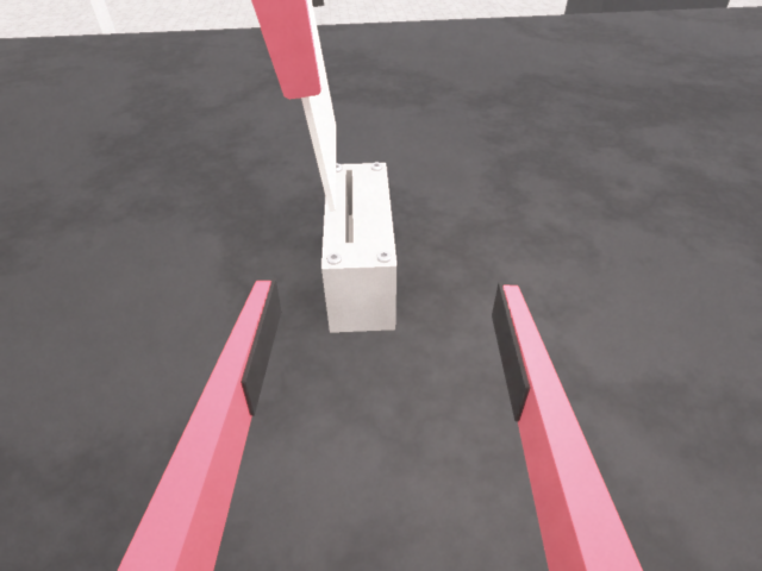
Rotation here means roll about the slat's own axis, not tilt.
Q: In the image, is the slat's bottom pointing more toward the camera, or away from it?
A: Away
